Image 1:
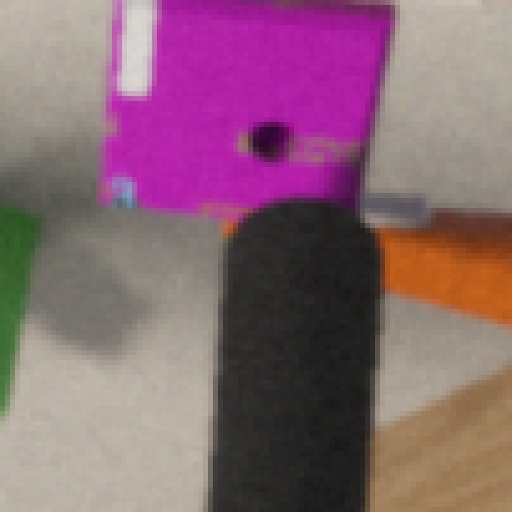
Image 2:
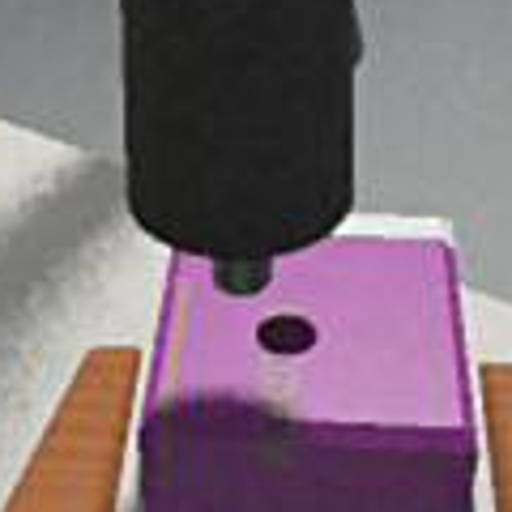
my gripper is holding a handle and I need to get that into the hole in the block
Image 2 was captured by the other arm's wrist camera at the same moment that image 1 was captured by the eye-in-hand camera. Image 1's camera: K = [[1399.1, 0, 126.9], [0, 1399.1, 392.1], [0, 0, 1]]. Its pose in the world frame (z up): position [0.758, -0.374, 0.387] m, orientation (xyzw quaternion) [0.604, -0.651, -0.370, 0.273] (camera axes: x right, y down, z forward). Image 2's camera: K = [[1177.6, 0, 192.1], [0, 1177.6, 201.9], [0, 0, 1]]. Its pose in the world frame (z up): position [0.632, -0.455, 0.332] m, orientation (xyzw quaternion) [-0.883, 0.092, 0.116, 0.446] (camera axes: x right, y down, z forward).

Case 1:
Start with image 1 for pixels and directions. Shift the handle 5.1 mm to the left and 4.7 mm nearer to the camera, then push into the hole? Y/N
Yes. It's already straight, so go ahead.

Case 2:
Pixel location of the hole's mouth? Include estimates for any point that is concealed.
[272, 142]

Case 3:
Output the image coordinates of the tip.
[306, 221]

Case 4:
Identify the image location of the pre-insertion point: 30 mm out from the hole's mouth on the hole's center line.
[262, 268]

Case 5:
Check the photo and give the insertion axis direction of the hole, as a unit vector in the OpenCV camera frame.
[0.12, -0.64, 0.76]

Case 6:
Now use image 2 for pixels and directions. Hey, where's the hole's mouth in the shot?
[286, 334]

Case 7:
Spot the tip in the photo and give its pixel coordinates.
[241, 279]

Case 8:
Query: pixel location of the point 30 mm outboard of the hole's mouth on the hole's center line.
[290, 86]

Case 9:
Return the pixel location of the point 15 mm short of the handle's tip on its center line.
[239, 146]

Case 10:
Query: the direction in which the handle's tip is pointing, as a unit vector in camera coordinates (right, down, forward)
[0.04, 0.82, 0.58]

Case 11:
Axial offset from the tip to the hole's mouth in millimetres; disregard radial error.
11.9 mm

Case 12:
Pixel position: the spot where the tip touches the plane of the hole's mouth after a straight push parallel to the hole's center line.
[242, 370]

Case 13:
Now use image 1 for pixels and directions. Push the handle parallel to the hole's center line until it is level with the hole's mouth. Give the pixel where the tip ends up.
[308, 173]

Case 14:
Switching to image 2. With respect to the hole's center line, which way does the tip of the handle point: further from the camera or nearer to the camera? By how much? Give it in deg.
1 degree nearer
